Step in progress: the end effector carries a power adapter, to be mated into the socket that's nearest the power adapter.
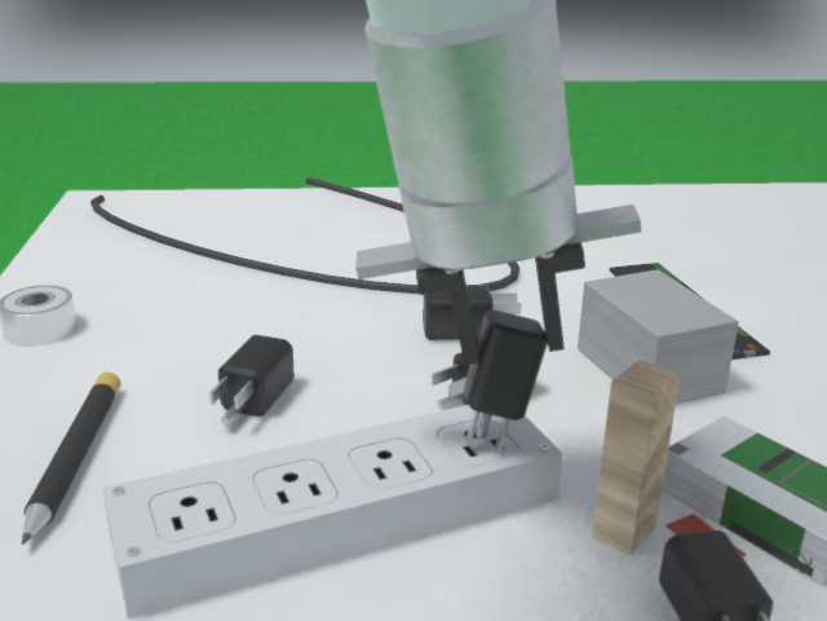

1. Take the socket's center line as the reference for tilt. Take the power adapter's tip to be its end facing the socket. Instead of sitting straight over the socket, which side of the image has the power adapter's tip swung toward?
Left
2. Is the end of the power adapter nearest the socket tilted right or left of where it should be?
left
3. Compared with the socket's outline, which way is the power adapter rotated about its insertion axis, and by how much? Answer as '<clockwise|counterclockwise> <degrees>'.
clockwise 23
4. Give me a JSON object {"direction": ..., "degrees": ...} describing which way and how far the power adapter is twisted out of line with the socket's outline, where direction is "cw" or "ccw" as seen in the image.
{"direction": "cw", "degrees": 23}
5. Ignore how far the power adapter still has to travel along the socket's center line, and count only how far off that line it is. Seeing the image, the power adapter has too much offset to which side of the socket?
The right
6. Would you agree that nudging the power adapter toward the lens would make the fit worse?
Yes
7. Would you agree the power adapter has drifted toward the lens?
Yes
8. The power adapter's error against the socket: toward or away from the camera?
Toward
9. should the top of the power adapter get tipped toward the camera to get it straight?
yes
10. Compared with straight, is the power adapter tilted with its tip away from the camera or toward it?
It's tilted with its tip toward the camera.
